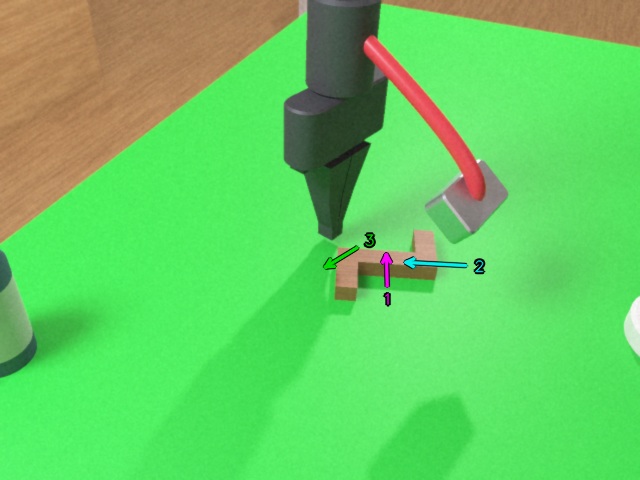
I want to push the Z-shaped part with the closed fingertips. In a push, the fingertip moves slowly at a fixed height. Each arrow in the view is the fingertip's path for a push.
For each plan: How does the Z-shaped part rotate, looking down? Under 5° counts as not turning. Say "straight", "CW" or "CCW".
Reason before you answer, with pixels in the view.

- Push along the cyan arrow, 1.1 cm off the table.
Center of mass: (386, 263)
Path: (465, 265) to (405, 262)
The line of the push goes through the center of mass.
That leaves almost no lever to turn it.
Answer: straight
